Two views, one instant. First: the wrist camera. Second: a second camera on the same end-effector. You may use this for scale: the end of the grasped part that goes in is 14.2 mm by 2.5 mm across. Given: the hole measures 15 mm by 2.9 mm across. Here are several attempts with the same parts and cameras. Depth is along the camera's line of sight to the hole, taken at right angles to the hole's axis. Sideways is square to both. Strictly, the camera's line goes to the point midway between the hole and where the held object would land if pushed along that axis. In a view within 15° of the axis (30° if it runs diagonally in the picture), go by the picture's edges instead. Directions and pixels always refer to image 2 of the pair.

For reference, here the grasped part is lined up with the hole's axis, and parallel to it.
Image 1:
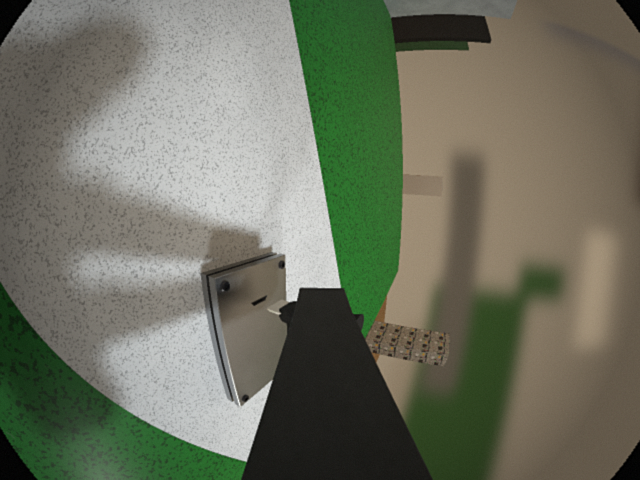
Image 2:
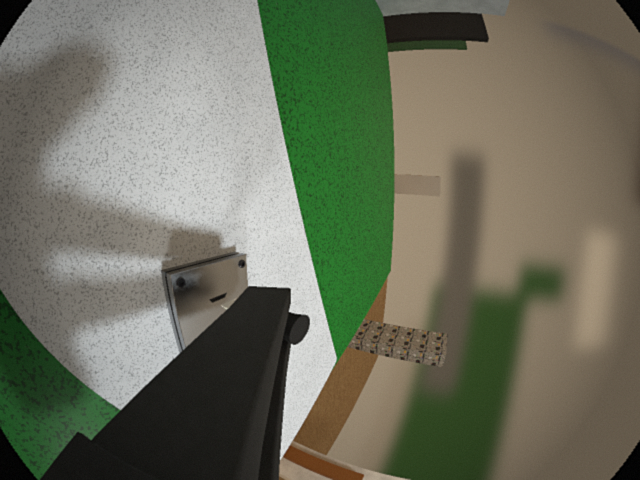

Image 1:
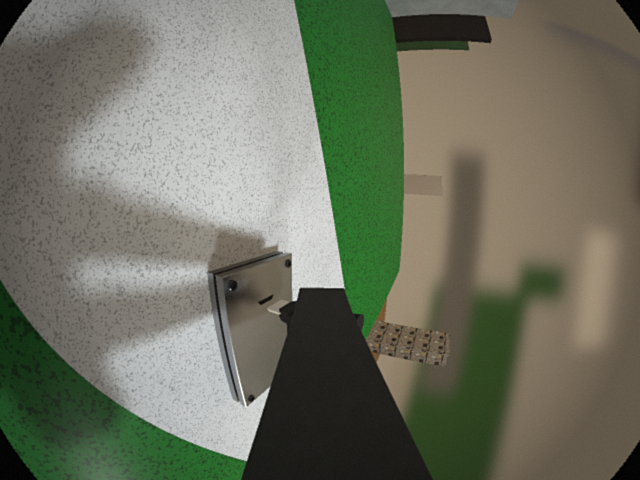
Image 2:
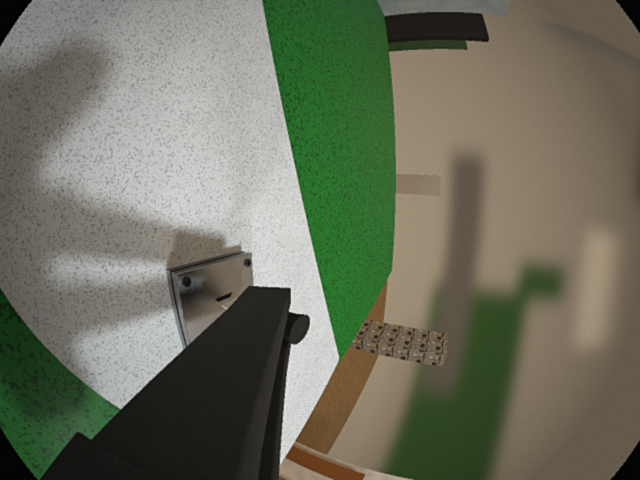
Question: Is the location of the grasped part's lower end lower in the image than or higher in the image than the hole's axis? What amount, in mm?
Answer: lower, 1.8 mm
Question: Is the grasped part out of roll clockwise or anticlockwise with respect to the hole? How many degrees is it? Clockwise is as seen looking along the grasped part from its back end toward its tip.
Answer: 0°
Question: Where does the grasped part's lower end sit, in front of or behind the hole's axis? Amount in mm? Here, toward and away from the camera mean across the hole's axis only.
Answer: in front, 0.9 mm
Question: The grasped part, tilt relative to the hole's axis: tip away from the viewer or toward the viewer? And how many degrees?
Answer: 0°
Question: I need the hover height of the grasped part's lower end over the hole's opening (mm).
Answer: 7.2 mm

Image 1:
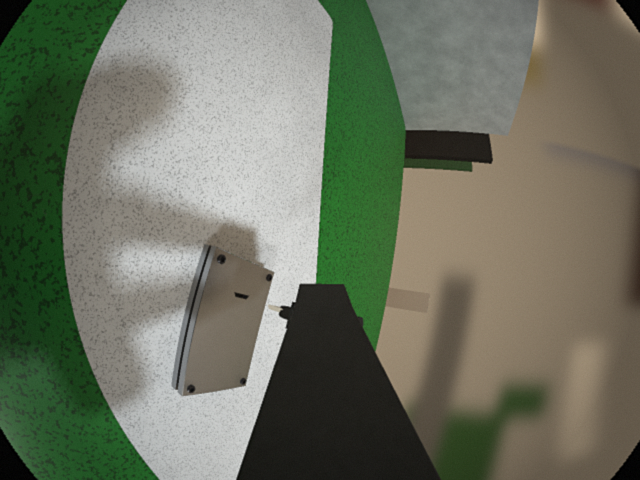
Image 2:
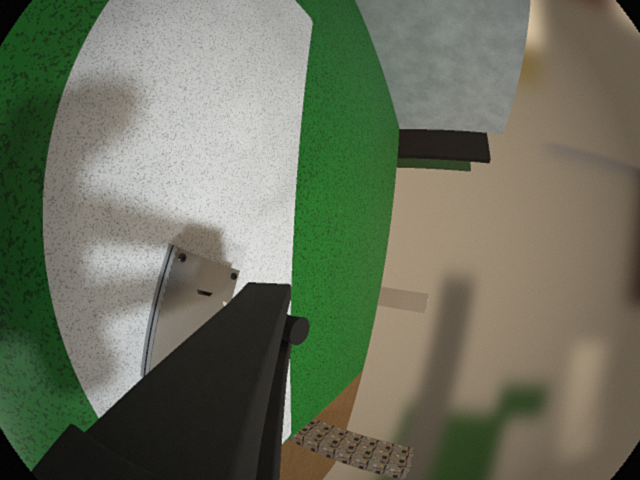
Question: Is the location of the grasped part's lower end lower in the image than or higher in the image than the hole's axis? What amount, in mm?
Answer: 0.0 mm
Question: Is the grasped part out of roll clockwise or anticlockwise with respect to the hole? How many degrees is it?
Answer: 0°
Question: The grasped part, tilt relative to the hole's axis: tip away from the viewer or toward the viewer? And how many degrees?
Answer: 0°
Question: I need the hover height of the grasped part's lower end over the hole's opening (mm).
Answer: 26.7 mm

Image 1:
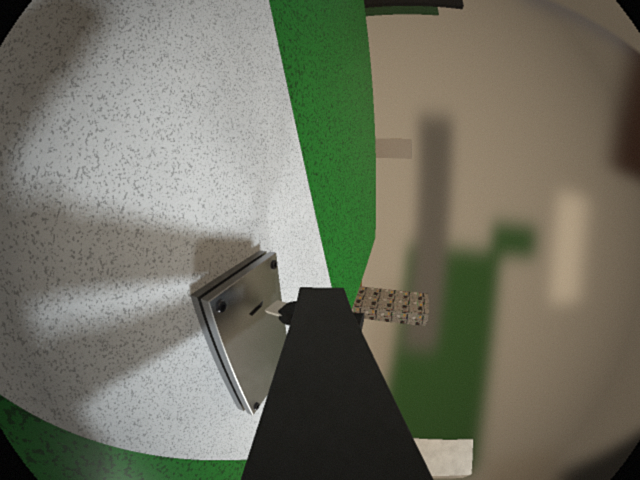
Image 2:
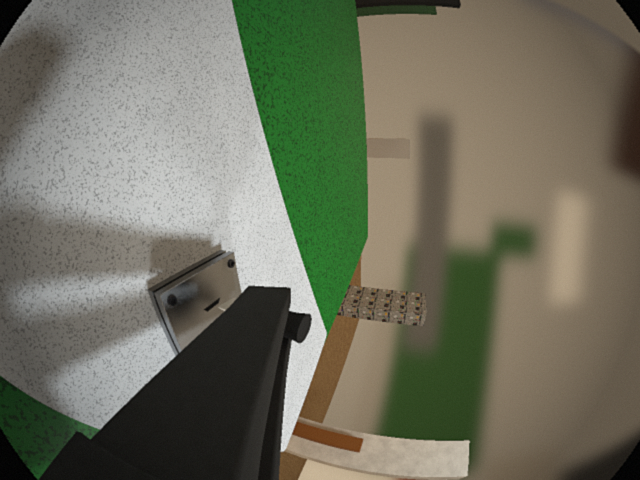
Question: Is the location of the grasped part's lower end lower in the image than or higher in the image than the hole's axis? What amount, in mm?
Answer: higher, 3.2 mm
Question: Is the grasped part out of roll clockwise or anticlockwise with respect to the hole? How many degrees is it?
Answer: clockwise, 9°
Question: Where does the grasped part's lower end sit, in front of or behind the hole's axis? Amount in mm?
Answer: behind, 3.7 mm
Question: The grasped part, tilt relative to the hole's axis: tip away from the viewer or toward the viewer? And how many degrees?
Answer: toward, 1°
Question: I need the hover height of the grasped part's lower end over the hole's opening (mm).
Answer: 6.3 mm

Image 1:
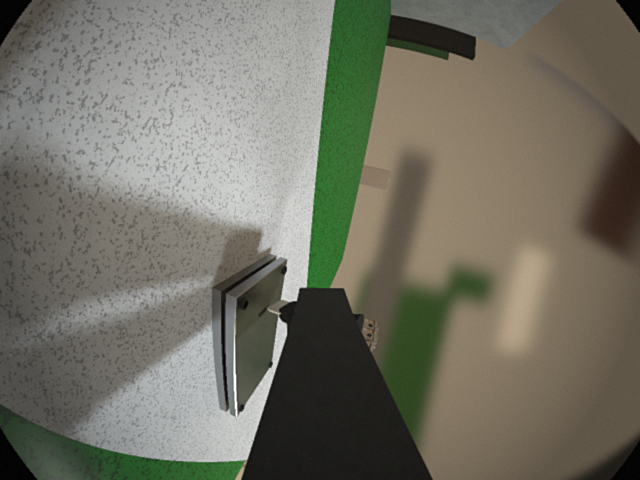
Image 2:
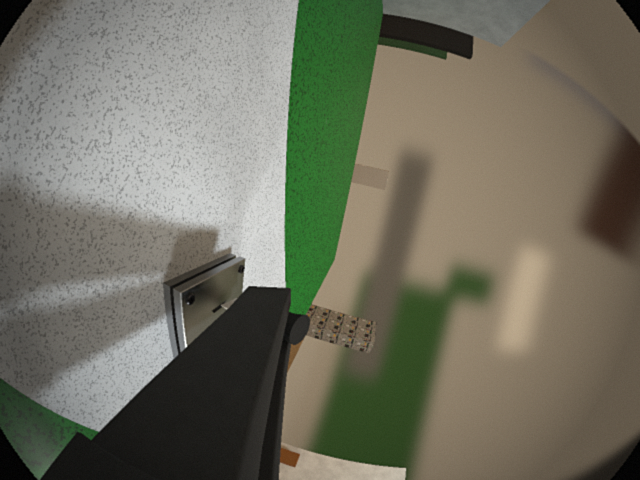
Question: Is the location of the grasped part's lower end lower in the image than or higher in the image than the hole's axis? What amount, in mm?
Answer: higher, 4.9 mm
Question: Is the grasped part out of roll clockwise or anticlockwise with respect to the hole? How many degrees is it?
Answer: 0°
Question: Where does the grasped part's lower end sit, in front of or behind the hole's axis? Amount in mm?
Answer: behind, 4.6 mm
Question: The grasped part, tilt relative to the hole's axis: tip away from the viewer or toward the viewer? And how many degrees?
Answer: away, 18°
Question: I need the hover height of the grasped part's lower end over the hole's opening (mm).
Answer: 3.1 mm

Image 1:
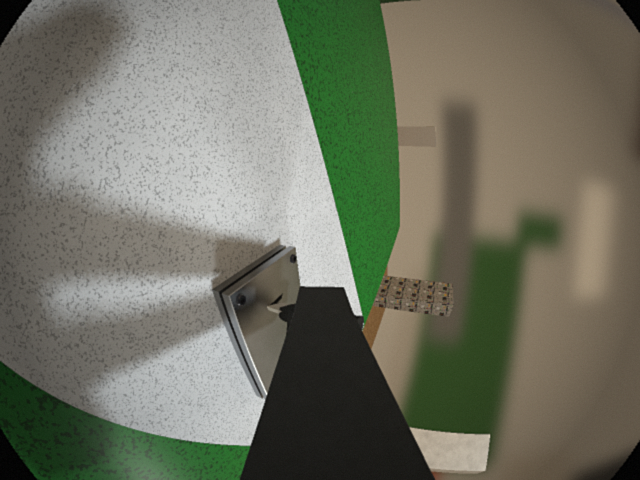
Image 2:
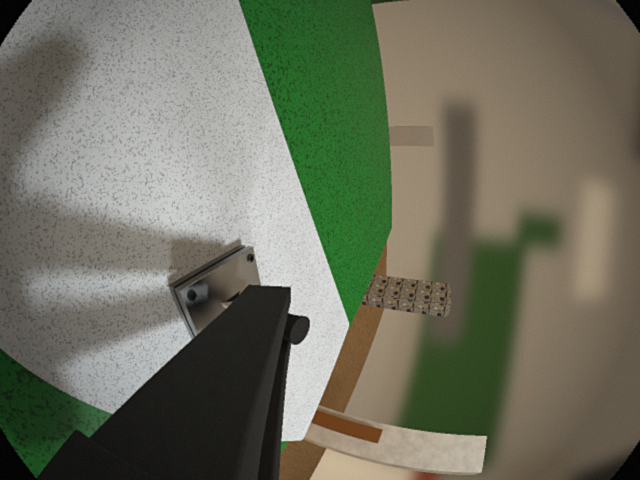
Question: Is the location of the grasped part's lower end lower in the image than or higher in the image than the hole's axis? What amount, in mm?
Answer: lower, 3.3 mm
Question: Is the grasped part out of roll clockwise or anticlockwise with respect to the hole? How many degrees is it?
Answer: clockwise, 25°
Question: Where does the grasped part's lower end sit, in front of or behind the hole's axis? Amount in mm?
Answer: in front, 1.2 mm
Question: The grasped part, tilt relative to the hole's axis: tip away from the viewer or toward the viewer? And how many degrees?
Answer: away, 1°
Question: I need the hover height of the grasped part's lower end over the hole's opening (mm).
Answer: 0.3 mm
